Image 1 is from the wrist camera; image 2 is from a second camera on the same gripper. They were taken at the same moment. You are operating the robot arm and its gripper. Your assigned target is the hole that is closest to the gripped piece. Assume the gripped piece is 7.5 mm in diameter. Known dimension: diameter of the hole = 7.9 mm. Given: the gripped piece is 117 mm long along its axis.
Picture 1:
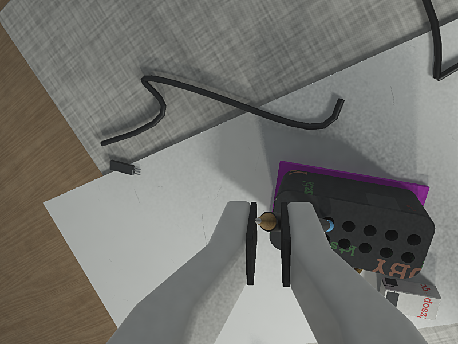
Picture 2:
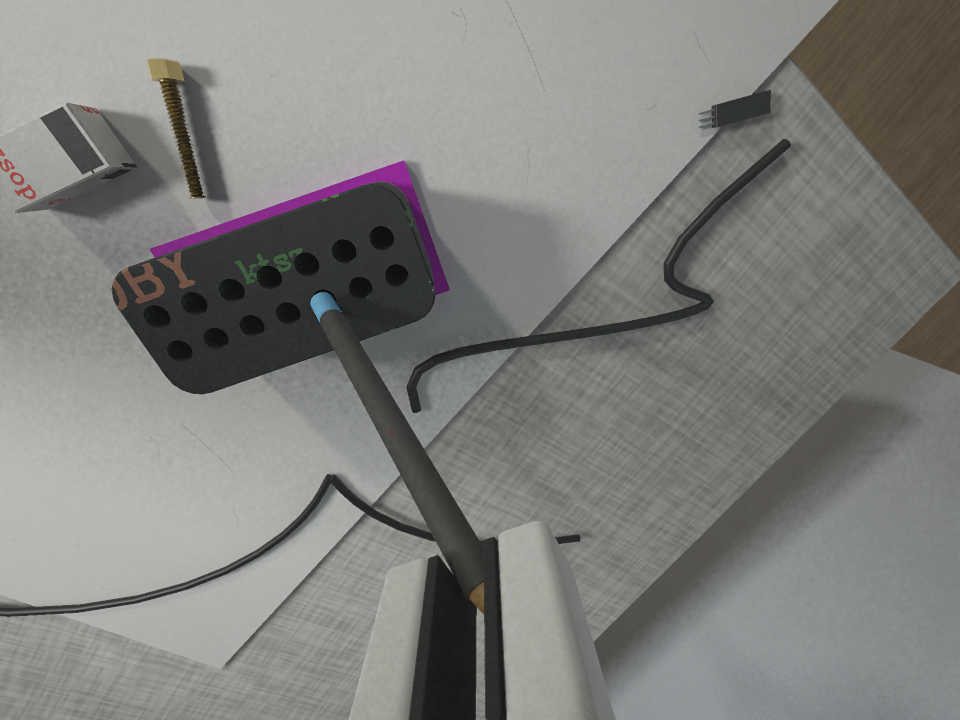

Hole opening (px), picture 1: [328, 222]
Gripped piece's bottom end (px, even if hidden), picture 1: [328, 225]
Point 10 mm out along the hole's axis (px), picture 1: [328, 229]
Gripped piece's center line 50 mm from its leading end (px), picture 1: [307, 224]
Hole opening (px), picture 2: [324, 301]
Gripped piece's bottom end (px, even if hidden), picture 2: [321, 300]
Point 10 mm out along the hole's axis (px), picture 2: [318, 309]
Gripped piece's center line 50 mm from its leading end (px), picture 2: [376, 397]
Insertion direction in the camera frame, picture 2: [-0.13, -0.39, 0.91]
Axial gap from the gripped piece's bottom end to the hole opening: 3 mm
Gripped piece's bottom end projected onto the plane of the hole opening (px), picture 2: [322, 298]
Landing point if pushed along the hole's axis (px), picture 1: [328, 223]
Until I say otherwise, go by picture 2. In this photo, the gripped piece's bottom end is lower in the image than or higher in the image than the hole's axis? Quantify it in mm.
Higher, 1 mm
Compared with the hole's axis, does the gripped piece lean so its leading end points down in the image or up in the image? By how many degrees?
Up, 17.5°
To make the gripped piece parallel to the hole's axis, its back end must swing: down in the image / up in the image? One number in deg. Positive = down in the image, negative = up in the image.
-17.5
